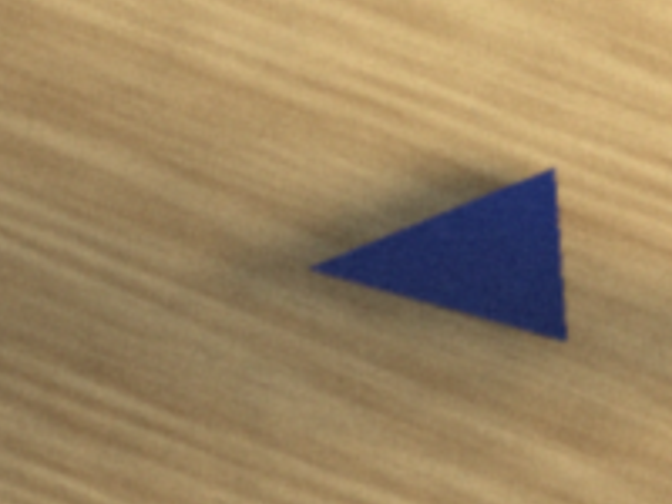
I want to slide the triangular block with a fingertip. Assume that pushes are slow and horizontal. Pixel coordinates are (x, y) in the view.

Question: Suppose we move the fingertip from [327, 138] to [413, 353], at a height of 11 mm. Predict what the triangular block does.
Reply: It slides, and turns counterclockwise by about 55° (seen from above).
